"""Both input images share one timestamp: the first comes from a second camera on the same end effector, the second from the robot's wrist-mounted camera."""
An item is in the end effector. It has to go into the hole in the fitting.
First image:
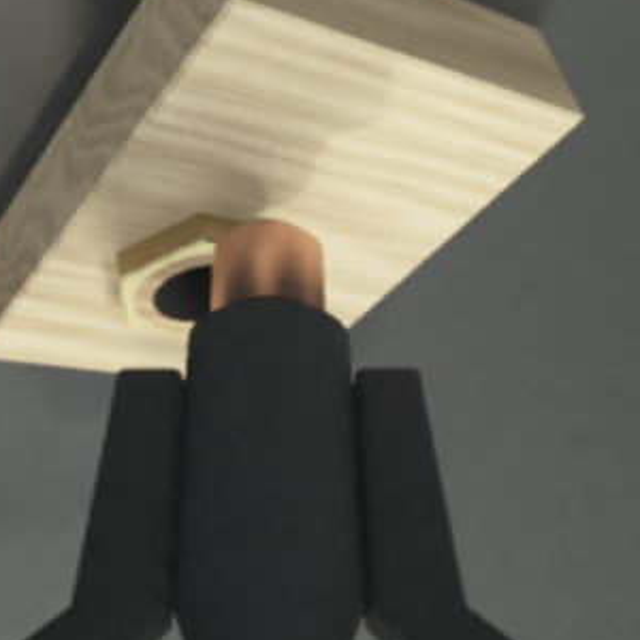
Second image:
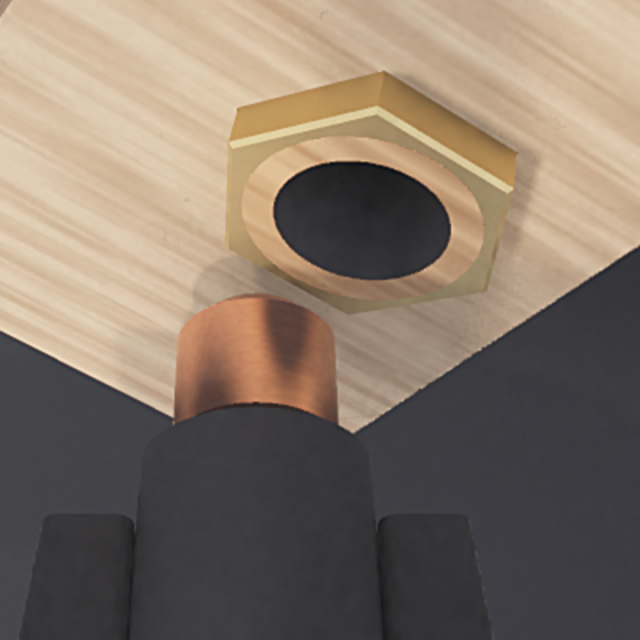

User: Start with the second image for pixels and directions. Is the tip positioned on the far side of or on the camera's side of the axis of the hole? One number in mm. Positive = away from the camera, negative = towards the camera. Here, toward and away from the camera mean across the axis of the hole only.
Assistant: 14

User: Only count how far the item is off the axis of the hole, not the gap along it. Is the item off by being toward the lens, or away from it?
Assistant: Away from the lens, 14 mm.

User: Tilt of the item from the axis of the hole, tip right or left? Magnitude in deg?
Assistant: Left, 11°

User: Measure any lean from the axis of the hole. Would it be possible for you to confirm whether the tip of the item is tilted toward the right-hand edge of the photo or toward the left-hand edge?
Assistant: It is tilted toward the left-hand edge.
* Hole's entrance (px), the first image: (205, 294)
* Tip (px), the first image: (268, 241)
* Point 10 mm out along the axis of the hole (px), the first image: (217, 361)
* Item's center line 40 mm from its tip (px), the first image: (268, 583)
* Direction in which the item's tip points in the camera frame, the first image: [0.00, -0.74, 0.67]
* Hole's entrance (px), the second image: (361, 222)
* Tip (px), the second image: (256, 325)
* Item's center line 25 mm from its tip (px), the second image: (256, 601)
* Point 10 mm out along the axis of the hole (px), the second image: (343, 321)
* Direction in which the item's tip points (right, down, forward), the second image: [0.00, -0.74, 0.67]
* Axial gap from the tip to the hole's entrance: 2 mm
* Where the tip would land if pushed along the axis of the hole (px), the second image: (260, 308)
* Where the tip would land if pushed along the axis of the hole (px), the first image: (265, 228)
